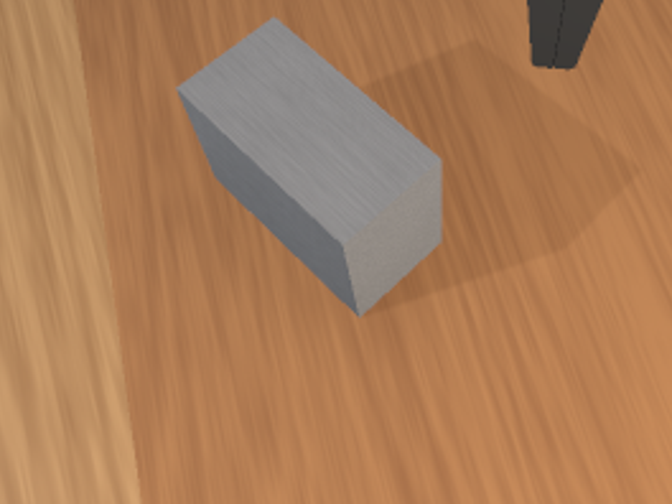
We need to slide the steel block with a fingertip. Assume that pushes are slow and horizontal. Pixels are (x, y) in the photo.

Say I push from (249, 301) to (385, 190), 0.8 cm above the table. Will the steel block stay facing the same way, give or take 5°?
No.
